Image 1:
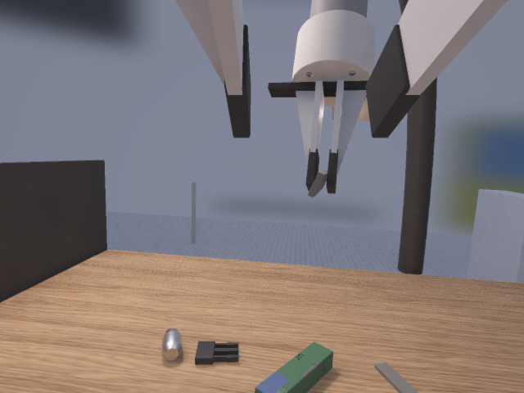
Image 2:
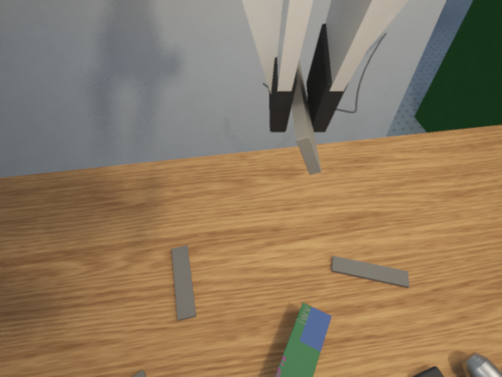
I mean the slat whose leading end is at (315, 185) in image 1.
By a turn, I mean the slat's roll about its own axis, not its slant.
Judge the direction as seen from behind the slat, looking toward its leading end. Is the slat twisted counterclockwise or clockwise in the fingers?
Counterclockwise
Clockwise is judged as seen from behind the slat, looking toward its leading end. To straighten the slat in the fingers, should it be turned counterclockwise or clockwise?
Clockwise
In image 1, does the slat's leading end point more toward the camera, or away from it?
Toward
